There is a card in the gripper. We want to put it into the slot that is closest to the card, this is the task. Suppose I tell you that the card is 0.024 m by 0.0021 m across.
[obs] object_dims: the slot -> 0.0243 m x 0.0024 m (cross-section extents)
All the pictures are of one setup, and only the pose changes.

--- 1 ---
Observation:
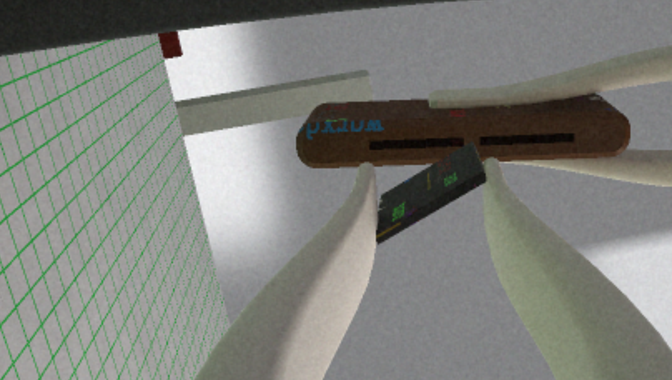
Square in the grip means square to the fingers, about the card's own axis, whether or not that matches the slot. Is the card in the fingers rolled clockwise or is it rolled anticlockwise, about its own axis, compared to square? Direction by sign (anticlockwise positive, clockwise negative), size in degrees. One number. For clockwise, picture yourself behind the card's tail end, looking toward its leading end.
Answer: 29

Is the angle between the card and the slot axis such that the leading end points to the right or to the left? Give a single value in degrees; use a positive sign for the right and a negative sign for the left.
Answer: 0

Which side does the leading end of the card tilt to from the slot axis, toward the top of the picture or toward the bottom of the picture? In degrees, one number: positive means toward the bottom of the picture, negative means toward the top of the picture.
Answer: 4

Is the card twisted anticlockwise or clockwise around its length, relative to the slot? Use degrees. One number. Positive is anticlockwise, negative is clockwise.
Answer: 29
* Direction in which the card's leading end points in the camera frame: [-0.01, -0.23, 0.97]

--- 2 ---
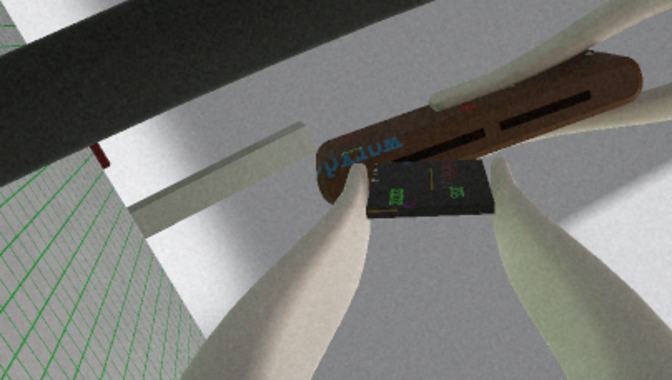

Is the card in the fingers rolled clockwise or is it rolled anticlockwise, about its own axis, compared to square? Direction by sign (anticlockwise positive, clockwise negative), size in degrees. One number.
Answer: 0

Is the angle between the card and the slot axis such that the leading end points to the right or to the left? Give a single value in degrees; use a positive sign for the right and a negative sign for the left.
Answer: 8

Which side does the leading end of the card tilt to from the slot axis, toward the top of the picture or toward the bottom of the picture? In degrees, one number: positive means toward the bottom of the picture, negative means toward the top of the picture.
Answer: -3

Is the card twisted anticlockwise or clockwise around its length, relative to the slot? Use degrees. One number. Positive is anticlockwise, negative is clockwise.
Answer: -16
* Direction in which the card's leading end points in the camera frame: [-0.01, -0.29, 0.96]
